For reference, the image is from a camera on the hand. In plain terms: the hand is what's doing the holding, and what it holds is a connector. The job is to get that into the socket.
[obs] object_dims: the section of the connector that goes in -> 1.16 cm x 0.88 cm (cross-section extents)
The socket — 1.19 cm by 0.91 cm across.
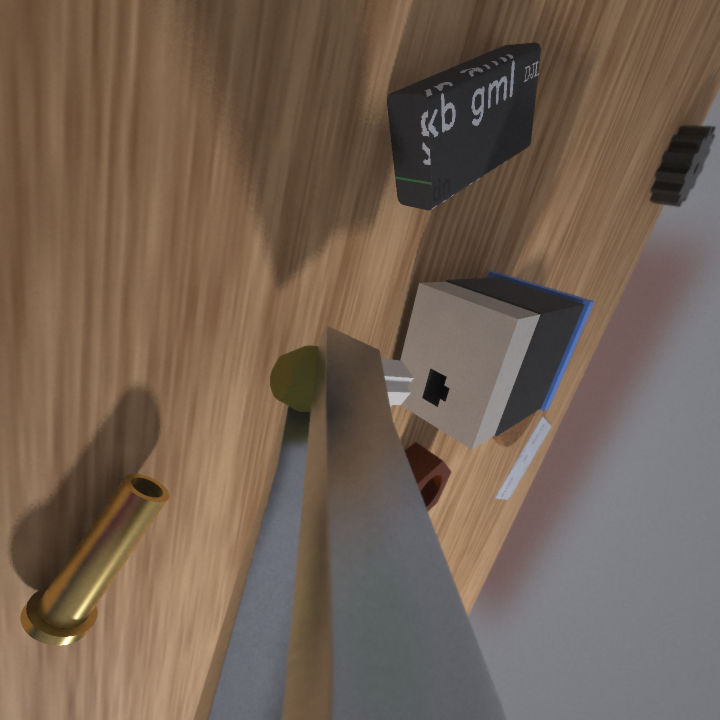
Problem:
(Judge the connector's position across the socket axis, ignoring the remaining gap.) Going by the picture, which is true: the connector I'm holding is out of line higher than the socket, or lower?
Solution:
higher
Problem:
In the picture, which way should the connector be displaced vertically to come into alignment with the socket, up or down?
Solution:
Down
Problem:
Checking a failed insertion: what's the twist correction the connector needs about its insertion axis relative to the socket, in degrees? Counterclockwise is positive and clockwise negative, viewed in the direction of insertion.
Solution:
20.4°
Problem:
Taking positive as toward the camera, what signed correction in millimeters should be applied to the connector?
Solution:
-10.5 mm
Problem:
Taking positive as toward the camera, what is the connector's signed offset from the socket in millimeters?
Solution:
+10.5 mm
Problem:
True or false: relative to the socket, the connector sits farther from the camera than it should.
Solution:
False
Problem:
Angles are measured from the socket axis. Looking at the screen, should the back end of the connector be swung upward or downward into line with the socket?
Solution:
downward
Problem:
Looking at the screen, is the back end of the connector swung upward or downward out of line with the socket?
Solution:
upward
